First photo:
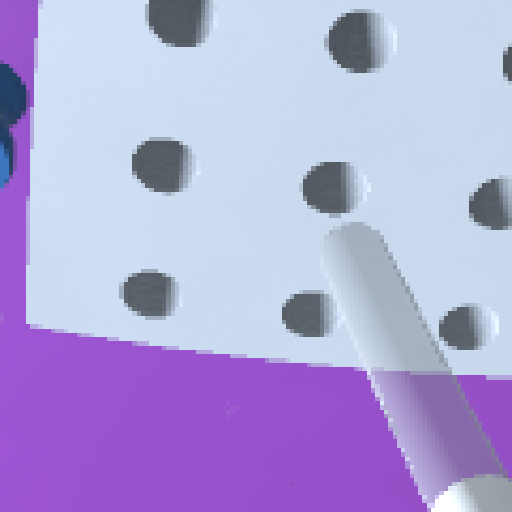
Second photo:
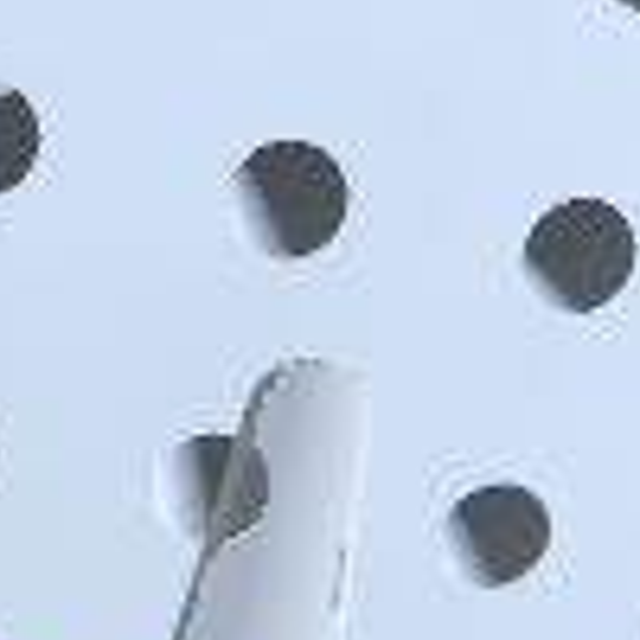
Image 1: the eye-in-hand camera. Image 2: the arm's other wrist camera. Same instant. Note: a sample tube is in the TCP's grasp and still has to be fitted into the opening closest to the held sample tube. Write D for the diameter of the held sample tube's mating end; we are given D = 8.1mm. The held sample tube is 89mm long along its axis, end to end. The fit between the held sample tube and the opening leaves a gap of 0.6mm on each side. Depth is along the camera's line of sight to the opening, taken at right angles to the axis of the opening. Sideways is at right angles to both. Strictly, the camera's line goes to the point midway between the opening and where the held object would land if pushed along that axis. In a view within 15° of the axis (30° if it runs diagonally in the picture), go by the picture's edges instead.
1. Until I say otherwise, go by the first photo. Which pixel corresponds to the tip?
(350, 247)
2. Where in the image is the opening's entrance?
(335, 188)
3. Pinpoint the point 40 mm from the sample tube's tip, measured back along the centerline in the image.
(460, 476)
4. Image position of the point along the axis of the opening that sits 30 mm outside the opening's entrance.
(344, 325)
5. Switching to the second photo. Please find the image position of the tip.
(309, 413)
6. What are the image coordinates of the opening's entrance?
(287, 200)
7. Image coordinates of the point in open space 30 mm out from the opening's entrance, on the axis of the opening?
(352, 324)
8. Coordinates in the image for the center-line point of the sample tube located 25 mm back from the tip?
(272, 583)
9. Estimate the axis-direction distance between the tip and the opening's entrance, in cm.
2.4 cm
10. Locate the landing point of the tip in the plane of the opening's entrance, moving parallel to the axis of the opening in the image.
(265, 299)
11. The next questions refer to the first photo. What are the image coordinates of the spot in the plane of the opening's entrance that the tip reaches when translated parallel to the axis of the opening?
(342, 142)
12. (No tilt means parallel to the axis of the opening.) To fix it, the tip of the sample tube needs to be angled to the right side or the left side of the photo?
It needs to be angled to the right side.
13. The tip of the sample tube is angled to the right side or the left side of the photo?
It is angled to the left side.
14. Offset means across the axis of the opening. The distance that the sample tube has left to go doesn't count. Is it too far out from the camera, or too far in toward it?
Too far in toward the camera, 8 mm.
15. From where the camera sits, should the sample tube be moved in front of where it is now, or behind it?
behind
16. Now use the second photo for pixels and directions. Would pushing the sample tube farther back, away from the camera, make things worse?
Yes
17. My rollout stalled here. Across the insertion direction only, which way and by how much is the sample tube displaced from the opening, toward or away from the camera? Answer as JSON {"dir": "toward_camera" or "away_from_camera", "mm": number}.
{"dir": "away_from_camera", "mm": 6}
